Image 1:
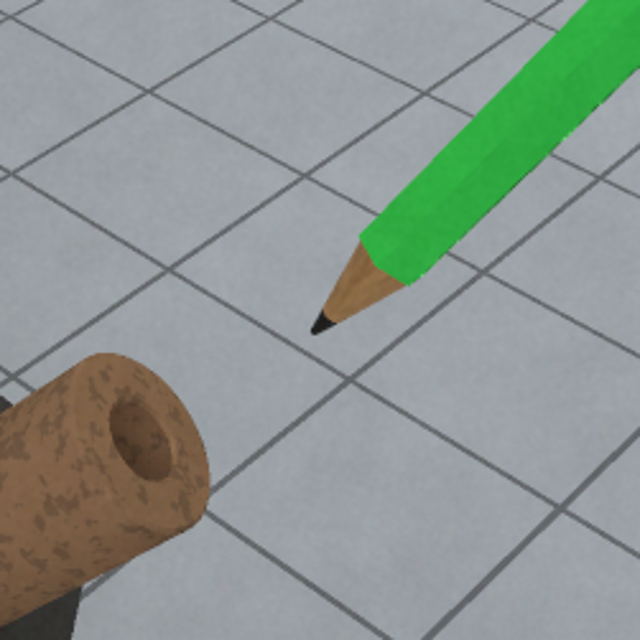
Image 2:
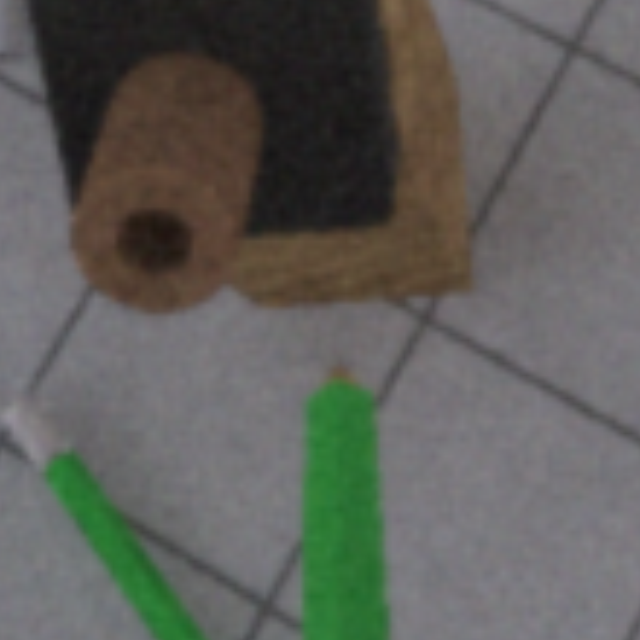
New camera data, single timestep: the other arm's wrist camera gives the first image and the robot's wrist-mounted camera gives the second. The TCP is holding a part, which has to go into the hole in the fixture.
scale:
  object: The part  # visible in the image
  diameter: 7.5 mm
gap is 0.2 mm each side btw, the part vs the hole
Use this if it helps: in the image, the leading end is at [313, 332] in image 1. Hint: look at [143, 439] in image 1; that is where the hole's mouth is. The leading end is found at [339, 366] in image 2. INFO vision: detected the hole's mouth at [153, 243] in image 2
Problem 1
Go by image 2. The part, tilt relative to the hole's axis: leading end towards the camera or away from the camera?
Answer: away

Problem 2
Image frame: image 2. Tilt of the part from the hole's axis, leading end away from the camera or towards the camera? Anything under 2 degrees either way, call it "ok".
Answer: away

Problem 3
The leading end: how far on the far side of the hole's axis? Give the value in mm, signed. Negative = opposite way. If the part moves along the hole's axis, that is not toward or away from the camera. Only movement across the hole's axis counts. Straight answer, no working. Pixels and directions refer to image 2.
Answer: +5.1

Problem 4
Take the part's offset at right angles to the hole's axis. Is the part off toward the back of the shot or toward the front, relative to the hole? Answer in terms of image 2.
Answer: Toward the back

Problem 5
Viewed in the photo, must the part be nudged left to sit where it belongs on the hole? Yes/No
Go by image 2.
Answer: Yes

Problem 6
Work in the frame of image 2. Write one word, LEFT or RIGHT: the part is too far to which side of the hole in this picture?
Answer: RIGHT

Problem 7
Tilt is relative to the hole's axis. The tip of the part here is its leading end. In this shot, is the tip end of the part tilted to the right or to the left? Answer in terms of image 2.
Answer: It's tilted to the left.
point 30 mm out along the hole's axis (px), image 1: [420, 278]
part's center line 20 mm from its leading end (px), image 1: [456, 190]
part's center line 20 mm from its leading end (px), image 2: [342, 454]
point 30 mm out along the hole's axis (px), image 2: [105, 421]
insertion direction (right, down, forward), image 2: [0.06, -0.40, 0.92]
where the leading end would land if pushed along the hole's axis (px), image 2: [344, 319]
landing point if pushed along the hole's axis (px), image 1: [248, 370]
